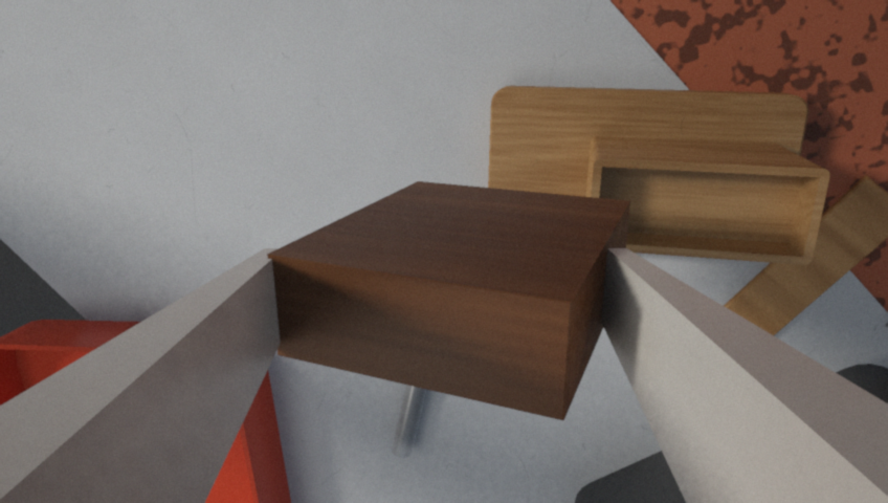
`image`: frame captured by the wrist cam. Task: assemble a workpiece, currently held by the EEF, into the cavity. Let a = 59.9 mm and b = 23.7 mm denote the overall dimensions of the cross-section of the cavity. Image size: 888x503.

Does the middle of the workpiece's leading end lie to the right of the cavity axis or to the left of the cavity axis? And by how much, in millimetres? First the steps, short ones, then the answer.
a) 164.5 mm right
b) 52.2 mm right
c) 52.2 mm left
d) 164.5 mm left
Leading end at (516, 229), cavity at (701, 211)
Gap along the axis ≈ 30.1 mm
Pushed straight in, it lands at (525, 202)
Its miss has a component of 176.9 px to the left
Scale that way ≈ 3.39 px/mm
Offset = 176.9 / 3.39 = 52.2 mm
So: c
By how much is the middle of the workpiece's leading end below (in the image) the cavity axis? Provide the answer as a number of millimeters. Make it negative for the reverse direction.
-0.3
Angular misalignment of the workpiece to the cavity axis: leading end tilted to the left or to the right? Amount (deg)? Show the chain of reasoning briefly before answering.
Leading end at (516, 229)
50 mm back along its center line: (441, 298)
If it were straight, that would be at (492, 301)
The difference has a component of 52.1 px to the left
At about 5.07 px/mm, that's 52.1 / 5.07 = 10.3 mm
Its back end leans asin(10.3 / 50) = 12° that way, so its leading end points to the right
So: 12° right
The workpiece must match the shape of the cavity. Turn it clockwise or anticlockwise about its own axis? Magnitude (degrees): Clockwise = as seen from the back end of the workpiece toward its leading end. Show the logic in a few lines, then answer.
Across its leading end, its midline runs from (419, 217) to (626, 242)
Matched to the cavity, that would run from (419, 216) to (626, 243)
So it's rolled about 1° anticlockwise
So: 1° clockwise
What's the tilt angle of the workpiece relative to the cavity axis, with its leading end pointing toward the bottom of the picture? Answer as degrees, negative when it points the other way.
-1
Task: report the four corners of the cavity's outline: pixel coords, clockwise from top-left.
(601, 166), (819, 177), (803, 256), (594, 242)
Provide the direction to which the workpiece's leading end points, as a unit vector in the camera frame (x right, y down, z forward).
[0.39, -0.30, 0.87]
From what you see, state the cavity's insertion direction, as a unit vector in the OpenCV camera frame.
[0.20, -0.31, 0.93]
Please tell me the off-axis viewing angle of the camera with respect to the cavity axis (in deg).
18
